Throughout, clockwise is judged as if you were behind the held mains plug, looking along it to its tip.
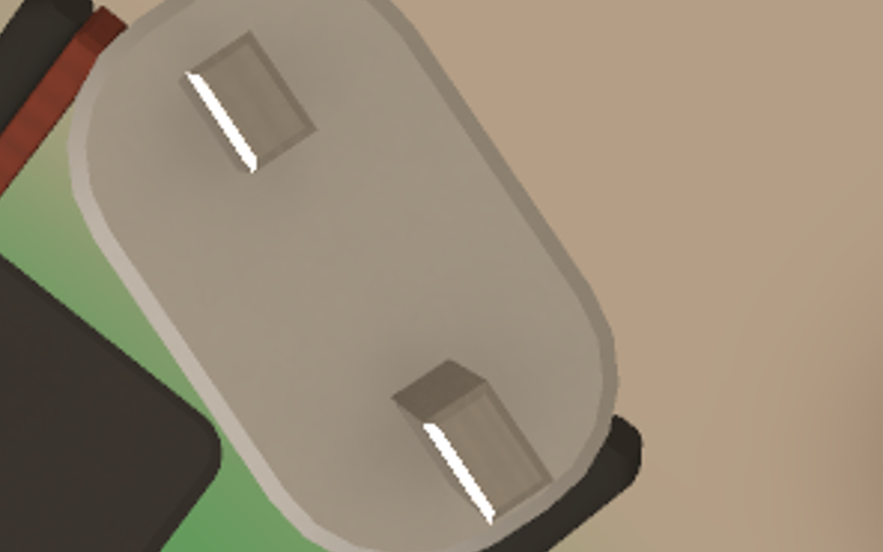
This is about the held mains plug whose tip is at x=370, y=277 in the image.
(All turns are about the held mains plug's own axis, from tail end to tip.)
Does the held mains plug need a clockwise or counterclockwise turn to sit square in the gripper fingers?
Clockwise
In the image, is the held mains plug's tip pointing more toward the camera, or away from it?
Toward
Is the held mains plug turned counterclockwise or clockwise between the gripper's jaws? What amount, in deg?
Counterclockwise, 18 degrees
